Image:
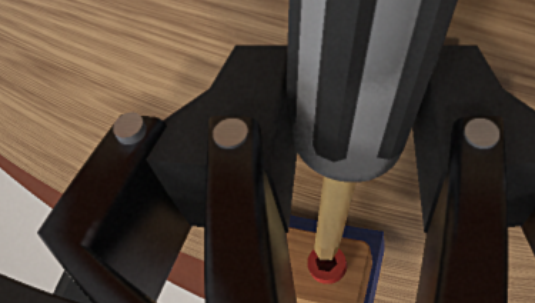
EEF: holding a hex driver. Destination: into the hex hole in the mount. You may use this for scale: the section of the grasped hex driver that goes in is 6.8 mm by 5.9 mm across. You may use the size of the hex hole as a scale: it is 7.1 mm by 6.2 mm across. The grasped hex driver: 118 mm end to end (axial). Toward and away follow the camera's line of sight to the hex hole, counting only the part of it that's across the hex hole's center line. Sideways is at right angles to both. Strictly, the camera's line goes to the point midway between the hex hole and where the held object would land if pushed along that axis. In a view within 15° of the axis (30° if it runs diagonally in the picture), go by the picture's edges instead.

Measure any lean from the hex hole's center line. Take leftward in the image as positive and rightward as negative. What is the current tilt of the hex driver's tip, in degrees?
11°
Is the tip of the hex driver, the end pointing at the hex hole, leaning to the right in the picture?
No
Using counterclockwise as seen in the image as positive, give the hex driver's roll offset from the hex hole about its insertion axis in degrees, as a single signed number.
12
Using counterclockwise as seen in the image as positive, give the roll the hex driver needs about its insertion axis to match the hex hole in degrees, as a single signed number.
-12
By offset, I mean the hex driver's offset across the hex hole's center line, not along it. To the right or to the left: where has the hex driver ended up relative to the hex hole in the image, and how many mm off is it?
To the right, 1 mm
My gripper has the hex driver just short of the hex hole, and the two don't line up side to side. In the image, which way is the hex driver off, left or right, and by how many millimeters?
Right, 1 mm
